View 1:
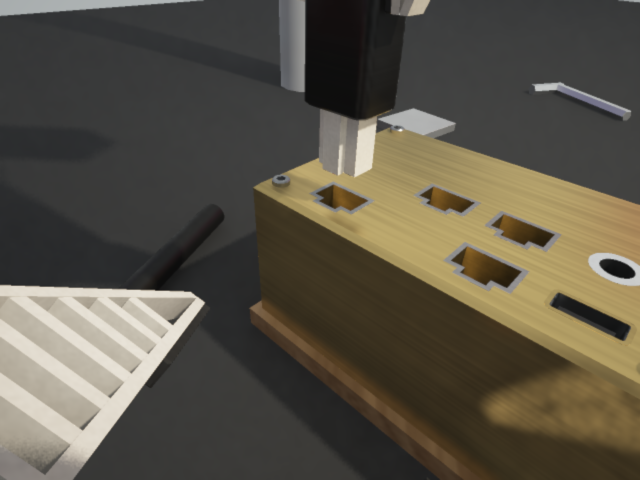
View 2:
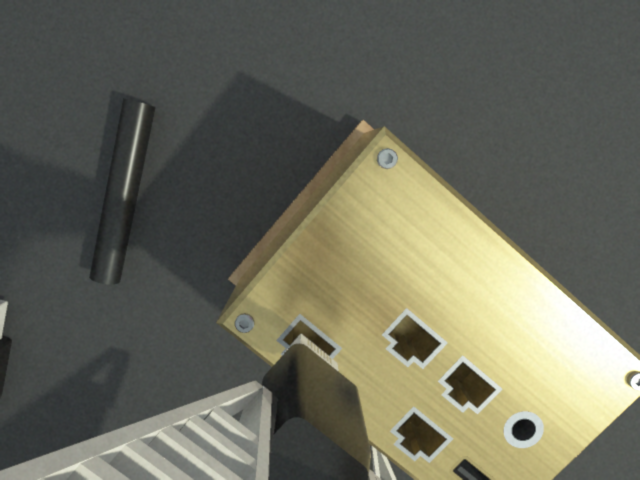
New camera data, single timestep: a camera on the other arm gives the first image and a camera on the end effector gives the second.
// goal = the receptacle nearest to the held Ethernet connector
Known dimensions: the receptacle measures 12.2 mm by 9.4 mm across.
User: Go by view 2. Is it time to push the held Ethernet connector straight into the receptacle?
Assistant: Yes. It's lined up and straight, so push it straight in.
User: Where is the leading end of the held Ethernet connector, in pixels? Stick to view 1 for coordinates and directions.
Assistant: (344, 166)
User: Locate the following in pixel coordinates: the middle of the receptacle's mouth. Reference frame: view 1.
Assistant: (341, 197)
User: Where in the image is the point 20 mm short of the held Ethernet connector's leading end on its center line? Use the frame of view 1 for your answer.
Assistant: (350, 83)
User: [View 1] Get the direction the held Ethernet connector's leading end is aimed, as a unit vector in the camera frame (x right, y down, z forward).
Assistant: [-0.02, 0.81, 0.58]
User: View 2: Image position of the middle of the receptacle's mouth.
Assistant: (309, 344)
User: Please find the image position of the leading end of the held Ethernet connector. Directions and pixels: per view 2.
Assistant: (310, 357)
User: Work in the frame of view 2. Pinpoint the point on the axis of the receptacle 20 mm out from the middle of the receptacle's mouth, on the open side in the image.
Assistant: (309, 378)
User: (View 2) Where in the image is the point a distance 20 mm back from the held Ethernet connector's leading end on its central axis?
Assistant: (310, 397)
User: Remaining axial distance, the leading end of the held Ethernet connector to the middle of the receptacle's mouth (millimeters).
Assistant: 8.9 mm
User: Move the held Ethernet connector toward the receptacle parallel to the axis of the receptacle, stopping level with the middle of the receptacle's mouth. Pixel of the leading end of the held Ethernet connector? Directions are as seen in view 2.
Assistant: (310, 344)
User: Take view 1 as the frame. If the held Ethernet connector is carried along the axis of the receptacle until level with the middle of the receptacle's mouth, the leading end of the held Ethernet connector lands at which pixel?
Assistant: (342, 196)
